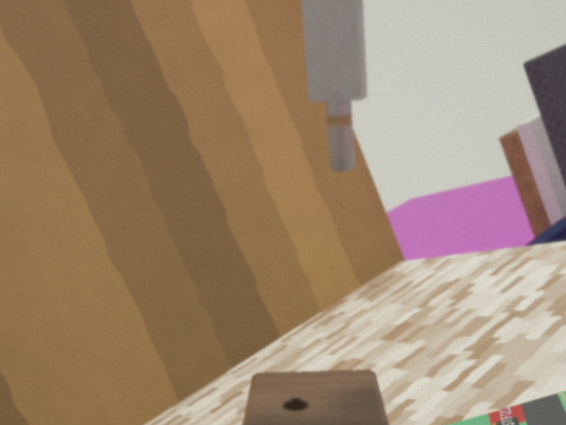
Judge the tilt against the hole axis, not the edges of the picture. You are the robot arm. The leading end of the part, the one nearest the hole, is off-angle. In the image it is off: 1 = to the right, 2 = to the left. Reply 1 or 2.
1
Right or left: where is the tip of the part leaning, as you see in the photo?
right
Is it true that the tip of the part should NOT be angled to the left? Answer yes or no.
no
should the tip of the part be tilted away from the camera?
no
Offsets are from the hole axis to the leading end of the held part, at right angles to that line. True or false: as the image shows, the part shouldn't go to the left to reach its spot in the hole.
False
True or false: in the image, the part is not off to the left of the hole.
True
